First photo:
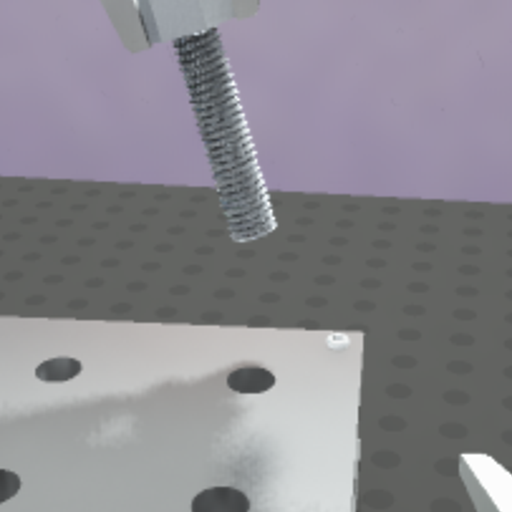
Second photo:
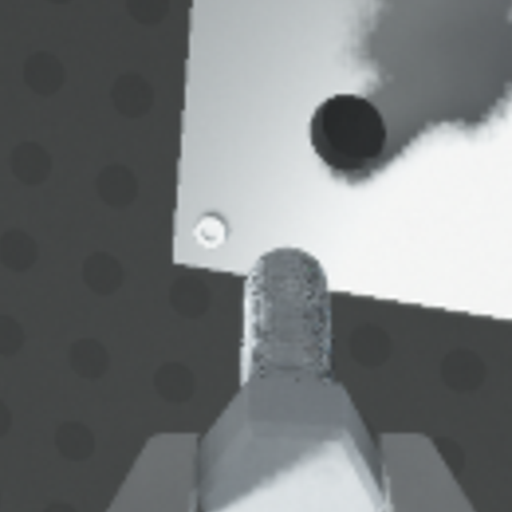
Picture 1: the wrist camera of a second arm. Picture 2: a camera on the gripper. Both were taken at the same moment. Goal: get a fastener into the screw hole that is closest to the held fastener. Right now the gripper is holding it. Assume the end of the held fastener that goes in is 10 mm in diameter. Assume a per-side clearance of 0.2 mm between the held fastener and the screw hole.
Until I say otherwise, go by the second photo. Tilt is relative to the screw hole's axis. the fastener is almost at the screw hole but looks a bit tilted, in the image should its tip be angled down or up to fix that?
its tip should be angled down.
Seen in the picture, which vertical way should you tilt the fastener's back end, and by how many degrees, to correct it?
Up, 6°
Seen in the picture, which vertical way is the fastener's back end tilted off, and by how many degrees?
Down, 6°
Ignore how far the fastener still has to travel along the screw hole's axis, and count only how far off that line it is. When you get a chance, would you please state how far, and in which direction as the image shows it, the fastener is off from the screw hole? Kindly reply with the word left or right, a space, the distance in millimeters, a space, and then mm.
left 0.9 mm
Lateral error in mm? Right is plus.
-0.9 mm
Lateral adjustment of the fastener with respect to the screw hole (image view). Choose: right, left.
Right
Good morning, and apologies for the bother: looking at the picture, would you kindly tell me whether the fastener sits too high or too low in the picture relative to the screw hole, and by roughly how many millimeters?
Too low, by 12.8 mm
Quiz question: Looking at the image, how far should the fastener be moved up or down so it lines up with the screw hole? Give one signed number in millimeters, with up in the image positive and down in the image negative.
+12.8 mm
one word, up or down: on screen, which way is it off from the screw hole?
down
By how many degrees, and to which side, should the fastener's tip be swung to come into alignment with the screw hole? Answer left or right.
15 degrees, right
